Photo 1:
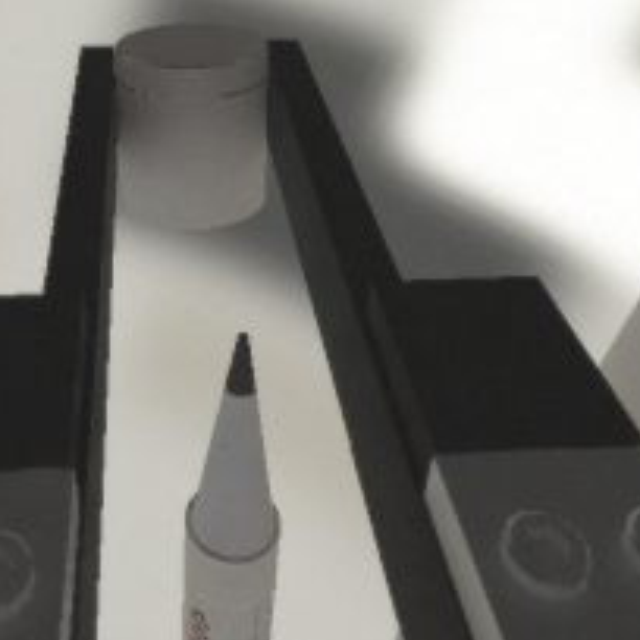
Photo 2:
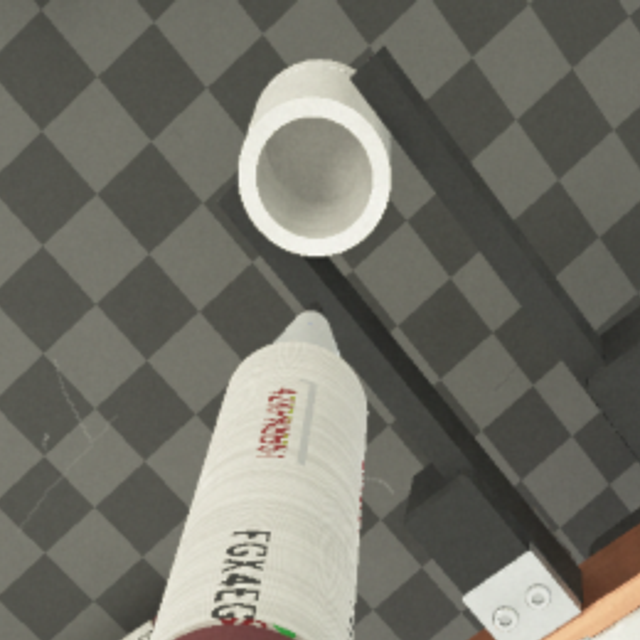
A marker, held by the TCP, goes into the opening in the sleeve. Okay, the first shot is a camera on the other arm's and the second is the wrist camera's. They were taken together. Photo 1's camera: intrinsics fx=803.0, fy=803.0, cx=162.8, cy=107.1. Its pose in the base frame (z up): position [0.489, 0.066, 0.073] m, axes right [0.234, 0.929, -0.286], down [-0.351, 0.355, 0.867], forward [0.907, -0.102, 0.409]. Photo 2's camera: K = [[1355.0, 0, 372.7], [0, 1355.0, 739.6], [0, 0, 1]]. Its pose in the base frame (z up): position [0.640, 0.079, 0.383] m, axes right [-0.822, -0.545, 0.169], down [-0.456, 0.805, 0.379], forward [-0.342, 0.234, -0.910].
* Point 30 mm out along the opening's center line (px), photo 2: (304,238)
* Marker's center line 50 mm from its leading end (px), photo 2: (293,426)
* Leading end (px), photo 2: (315,306)
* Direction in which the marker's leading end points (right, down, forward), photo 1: [0.01, -0.92, -0.40]
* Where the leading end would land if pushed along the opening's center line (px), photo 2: (321,259)
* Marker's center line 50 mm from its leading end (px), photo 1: (231,538)
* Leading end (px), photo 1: (243,335)
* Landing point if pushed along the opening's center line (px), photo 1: (244,221)
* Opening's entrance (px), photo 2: (314,179)
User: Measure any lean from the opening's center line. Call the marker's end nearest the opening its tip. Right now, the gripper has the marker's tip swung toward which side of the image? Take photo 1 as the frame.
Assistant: Right
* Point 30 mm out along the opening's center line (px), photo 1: (194,336)
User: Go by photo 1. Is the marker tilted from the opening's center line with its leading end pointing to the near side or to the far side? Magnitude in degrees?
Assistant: Near side, 3°
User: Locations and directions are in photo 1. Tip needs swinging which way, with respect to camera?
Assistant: Away from the camera.
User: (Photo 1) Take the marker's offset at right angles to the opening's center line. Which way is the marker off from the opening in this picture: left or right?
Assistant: right
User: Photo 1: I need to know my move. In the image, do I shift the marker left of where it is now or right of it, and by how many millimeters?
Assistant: Left of it, 9 mm
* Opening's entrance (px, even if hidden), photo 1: (192,193)
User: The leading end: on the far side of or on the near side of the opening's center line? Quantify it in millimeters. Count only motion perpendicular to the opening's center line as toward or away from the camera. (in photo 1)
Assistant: Near side, 10 mm
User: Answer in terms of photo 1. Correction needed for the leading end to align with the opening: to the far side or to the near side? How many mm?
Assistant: Far side, 10 mm
